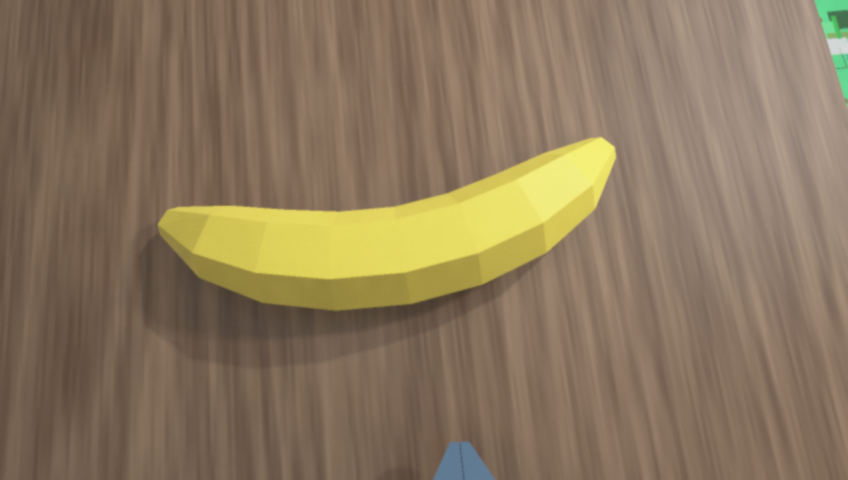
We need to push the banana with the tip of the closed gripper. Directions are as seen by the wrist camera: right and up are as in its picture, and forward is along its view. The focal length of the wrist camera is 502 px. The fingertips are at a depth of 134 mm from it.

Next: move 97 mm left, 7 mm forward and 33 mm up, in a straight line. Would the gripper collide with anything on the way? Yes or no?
No

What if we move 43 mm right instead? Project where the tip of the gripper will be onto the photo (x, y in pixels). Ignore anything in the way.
[621, 447]

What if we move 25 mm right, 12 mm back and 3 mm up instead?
[566, 456]
